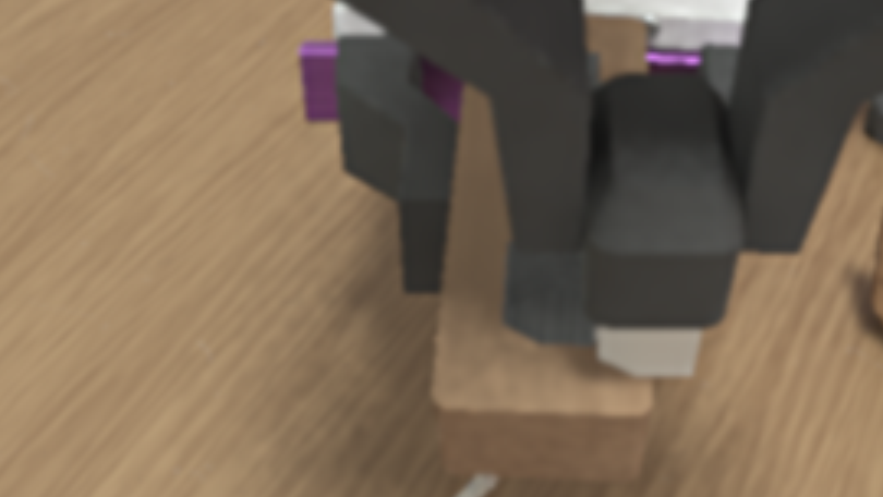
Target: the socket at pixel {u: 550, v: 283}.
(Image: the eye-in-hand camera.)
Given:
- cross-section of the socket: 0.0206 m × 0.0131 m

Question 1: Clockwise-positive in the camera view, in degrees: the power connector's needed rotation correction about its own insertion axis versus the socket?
2.9°
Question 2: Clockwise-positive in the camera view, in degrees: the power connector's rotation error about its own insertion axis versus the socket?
-2.9°
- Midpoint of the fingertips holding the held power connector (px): (654, 196)
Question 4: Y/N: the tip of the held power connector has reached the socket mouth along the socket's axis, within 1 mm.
Yes
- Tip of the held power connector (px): (641, 315)
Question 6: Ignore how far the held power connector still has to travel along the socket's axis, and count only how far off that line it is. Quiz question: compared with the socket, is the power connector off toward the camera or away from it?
Toward it
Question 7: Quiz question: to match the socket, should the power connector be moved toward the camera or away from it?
Away from it
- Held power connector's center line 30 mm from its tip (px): (658, 174)
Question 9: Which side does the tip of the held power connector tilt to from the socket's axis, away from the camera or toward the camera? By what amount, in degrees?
Away, 0.2°
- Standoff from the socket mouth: 0.2 mm
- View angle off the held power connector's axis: 34.7°
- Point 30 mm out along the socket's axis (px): (553, 139)
